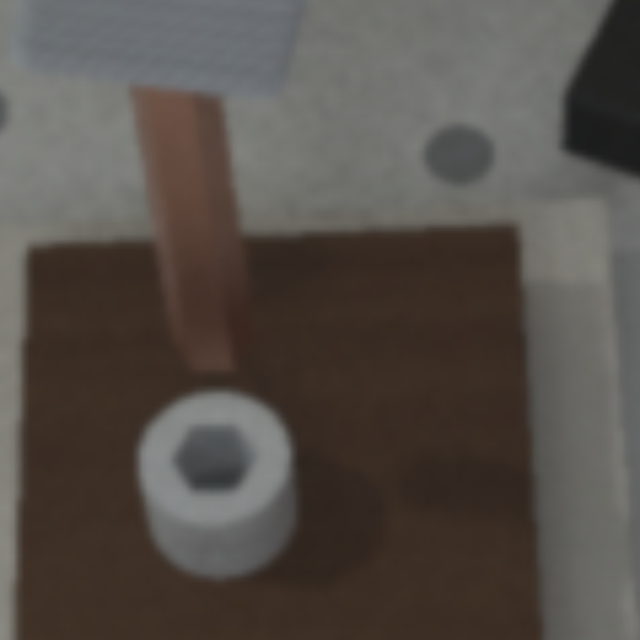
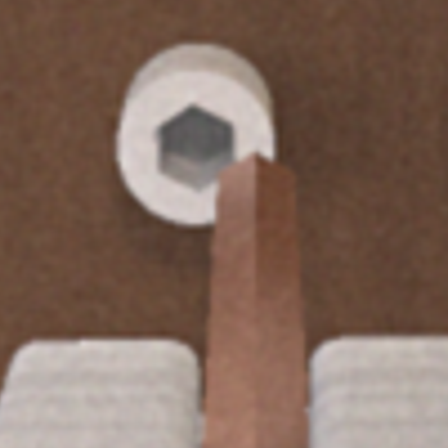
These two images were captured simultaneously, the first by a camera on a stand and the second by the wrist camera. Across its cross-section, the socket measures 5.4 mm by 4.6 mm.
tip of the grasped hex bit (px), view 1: (214, 342)
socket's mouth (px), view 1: (214, 457)
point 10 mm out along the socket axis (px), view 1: (200, 374)
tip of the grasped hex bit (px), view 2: (256, 192)
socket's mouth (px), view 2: (195, 148)
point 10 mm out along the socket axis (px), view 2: (191, 196)
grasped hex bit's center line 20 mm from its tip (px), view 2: (256, 311)
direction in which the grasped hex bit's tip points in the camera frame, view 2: [0.01, -0.44, 0.90]
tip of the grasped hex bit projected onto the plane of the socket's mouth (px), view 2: (256, 155)
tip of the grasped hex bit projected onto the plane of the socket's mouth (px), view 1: (225, 407)
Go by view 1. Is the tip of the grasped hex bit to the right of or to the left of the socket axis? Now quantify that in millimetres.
1.1 mm right
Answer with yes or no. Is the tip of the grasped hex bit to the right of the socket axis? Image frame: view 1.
yes
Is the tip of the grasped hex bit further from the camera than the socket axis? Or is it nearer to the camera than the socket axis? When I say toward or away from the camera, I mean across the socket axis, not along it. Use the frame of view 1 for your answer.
further
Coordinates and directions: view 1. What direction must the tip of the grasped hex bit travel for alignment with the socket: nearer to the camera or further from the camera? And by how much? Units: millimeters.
3.4 mm nearer
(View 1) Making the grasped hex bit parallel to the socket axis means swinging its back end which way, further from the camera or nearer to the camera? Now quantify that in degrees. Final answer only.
0°
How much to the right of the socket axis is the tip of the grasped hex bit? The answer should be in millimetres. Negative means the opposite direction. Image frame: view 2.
3.5
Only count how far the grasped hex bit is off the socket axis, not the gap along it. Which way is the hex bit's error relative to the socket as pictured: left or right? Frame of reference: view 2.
Right
